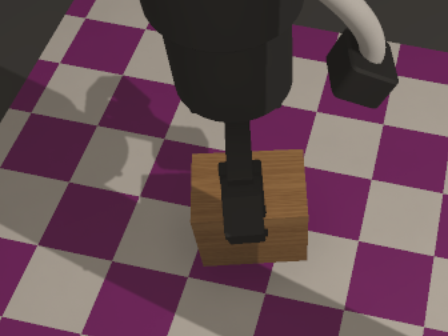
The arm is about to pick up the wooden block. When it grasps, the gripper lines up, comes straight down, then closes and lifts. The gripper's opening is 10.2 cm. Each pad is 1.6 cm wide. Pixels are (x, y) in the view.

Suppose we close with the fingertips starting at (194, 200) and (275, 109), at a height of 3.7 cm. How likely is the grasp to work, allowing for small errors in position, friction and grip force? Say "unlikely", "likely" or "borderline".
unlikely
